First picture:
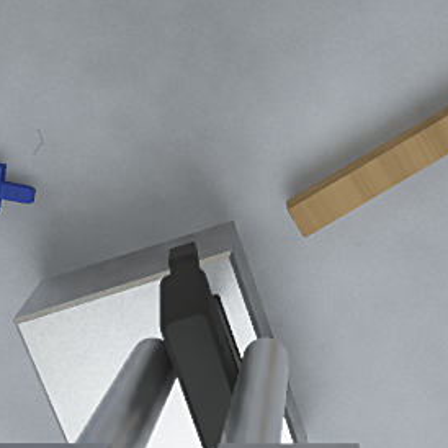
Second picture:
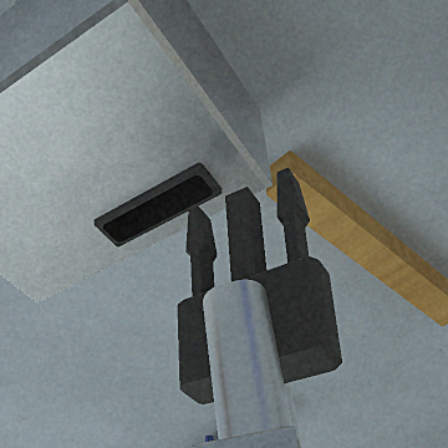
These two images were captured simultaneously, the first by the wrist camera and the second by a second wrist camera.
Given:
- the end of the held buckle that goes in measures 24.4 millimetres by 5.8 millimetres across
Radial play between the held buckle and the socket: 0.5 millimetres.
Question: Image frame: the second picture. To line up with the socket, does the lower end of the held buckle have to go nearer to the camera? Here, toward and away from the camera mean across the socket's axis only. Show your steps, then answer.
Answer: The second picture: tip at (242, 197), socket at (156, 210)
The first picture: tip at (196, 289), socket at (218, 355)
Let g be the gap along the axis, d the offset away from the second picture's camera, and s the offset to the right in the second picture
s ≈ 18.0 mm
In the second picture it looks -1.6 mm out along the axis: 0.69 g + 0.72 d - 0.06 s = -1.6
In the first picture it looks -5.8 mm across the axis (right is positive): 1.0 d + 0.1 s = -5.8
Solving: g = 7.2 mm, d = -7.6 mm
=> No
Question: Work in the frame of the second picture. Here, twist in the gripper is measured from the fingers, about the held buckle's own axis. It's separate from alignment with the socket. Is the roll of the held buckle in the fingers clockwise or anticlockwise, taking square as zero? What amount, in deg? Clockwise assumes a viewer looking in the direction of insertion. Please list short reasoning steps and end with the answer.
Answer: Across its tip, its midline runs from (194, 217) to (294, 176)
Square in the fingers, that would run from (189, 209) to (298, 184)
So it's rolled about 14° anticlockwise
=> Anticlockwise, 14°
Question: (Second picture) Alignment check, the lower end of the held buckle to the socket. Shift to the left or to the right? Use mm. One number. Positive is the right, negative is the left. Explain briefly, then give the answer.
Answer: Tip at (242, 197), socket at (156, 210)
Gap along the axis ≈ 7.0 mm
Pushed straight in, it lands at (239, 173)
Its miss has a component of 85.6 px to the right
Scale that way ≈ 4.75 px/mm
Offset = 85.6 / 4.75 = 18.0 mm
=> -18.0
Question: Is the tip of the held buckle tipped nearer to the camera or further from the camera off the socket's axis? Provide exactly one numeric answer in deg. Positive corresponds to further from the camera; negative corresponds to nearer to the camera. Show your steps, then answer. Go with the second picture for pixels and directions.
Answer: Tip at (242, 197)
10 mm back along its center line: (245, 237)
If it were straight, that would be at (247, 233)
The difference has a component of 3.9 px further from the camera
At about 3.63 px/mm, that's 3.9 / 3.63 = 1.1 mm
Its back end leans asin(1.1 / 10) = 6° that way, so its tip points nearer to the camera
=> -6
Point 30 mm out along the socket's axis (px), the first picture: (213, 422)
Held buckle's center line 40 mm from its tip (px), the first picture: (206, 382)
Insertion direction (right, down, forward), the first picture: [-0.10, -0.22, 0.97]
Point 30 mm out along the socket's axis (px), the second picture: (160, 318)
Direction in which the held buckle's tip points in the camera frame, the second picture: [0.02, -0.89, 0.46]
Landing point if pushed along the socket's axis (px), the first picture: (198, 278)
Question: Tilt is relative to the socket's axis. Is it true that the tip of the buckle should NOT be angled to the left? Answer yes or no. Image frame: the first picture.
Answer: yes
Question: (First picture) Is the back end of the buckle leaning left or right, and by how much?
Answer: Right, 6°
